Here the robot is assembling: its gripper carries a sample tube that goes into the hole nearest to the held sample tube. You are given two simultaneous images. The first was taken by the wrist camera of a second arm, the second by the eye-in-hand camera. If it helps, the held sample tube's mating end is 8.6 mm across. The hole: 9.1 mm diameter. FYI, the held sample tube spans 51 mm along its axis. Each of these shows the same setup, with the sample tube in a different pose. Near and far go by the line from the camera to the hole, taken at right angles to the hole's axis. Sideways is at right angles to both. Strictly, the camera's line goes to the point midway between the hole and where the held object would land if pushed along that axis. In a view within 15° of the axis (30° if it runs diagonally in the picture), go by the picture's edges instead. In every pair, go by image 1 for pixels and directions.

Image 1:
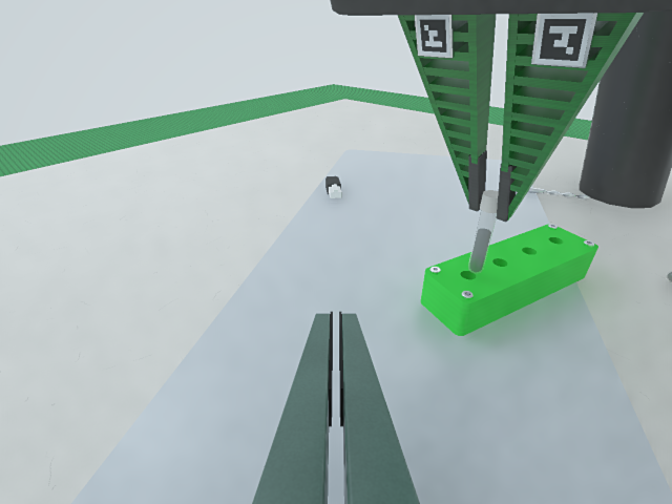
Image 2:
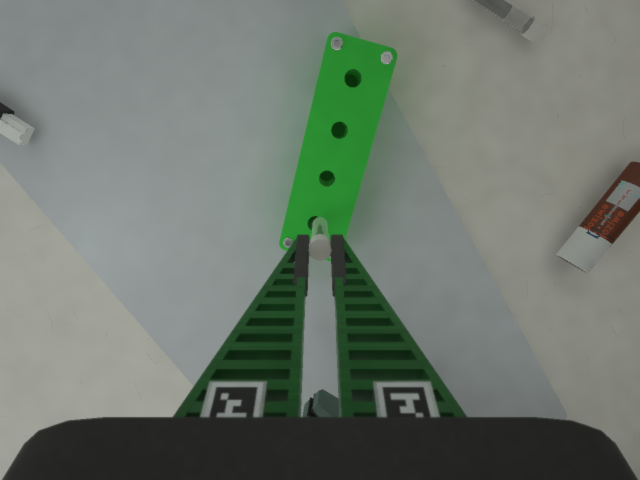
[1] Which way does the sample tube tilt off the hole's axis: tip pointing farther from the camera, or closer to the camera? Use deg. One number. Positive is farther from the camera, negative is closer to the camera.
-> 0
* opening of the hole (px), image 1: (468, 275)
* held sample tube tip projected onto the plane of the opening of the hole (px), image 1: (473, 276)

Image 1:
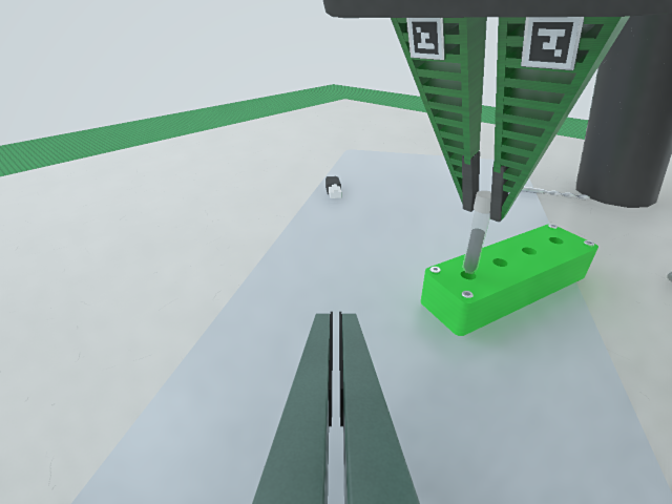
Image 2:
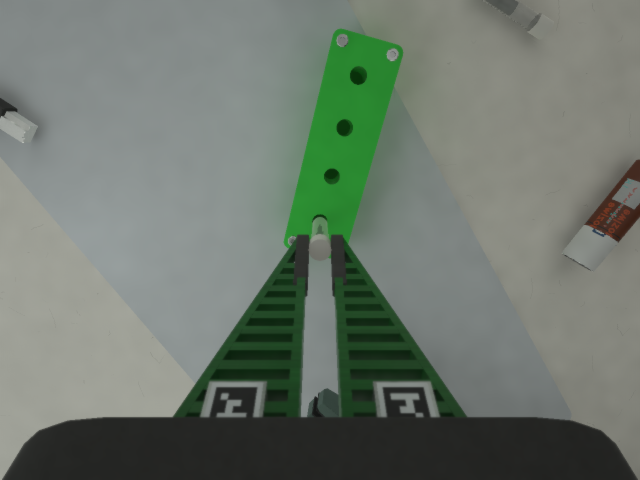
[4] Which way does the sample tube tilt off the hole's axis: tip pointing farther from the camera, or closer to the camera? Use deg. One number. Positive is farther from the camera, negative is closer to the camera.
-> 0
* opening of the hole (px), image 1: (468, 275)
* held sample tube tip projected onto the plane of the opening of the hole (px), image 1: (468, 275)

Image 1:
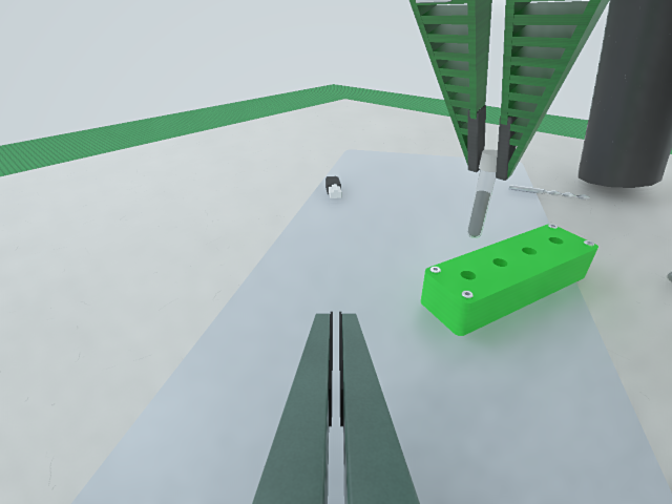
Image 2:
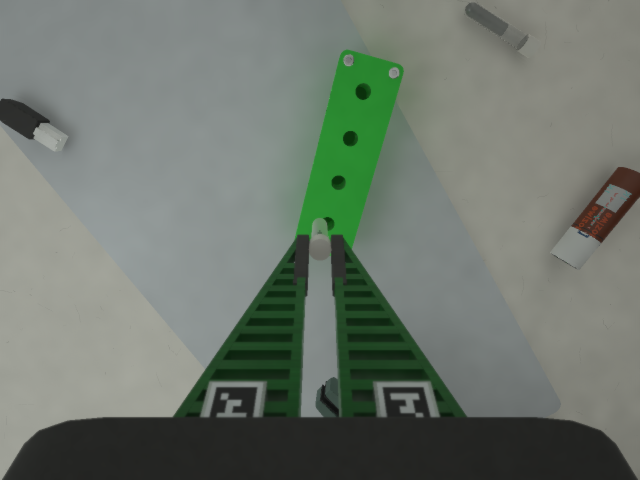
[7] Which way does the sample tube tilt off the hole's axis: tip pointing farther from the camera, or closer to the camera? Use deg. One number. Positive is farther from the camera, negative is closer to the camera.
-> -1
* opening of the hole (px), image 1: (468, 275)
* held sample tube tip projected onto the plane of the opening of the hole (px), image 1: (466, 267)

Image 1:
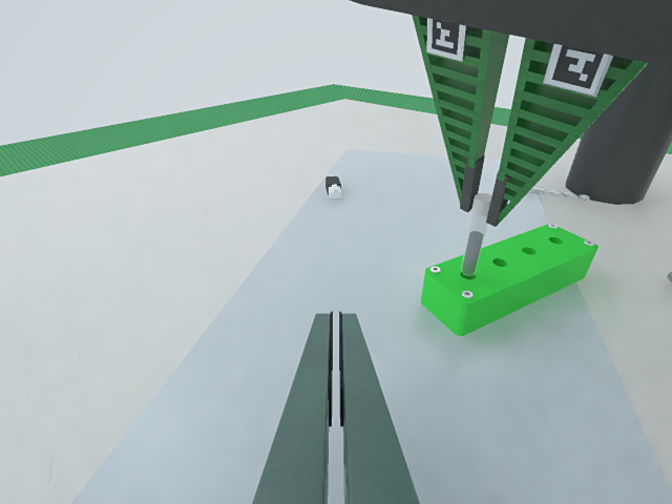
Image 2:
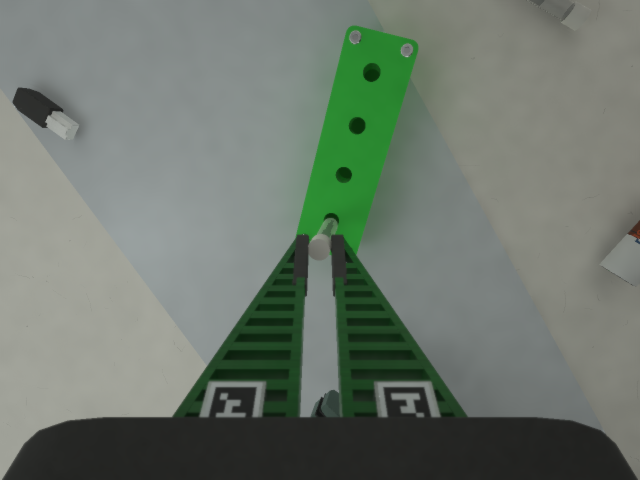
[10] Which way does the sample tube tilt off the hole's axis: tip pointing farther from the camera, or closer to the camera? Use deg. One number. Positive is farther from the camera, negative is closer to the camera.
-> 0
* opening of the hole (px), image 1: (468, 275)
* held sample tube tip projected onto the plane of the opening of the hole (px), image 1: (466, 276)

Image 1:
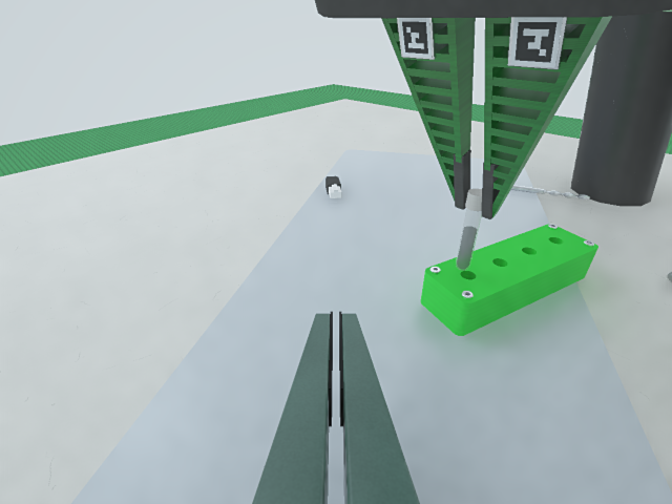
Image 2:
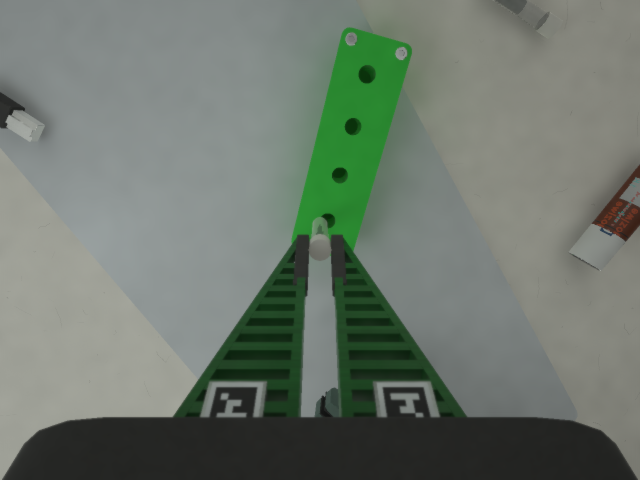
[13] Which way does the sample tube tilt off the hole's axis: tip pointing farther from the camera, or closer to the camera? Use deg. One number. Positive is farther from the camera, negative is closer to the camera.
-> 0
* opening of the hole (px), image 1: (468, 275)
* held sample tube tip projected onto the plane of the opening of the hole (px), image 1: (461, 272)
